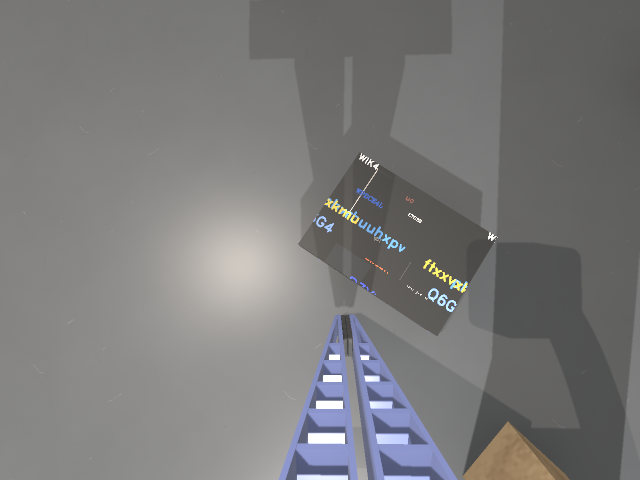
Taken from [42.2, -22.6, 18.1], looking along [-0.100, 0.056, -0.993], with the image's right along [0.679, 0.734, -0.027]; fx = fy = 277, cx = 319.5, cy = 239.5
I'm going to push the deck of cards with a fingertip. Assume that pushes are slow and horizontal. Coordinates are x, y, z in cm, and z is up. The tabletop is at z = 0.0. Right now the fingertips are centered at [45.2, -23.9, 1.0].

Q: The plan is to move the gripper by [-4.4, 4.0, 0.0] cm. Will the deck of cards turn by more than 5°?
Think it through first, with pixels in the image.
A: The push goes from [344, 323] to [343, 224].
In the image, it goes mostly up.
The center of mass is at [393, 242].
The push's line passes left of the center of mass.
Pushing up, left of the center of mass, turns it clockwise.
Answer: Yes.

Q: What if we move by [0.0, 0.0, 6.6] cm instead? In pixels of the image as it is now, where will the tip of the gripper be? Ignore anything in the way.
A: [356, 357]

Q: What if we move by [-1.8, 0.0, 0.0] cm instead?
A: [324, 300]

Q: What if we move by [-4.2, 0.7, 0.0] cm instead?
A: [305, 263]
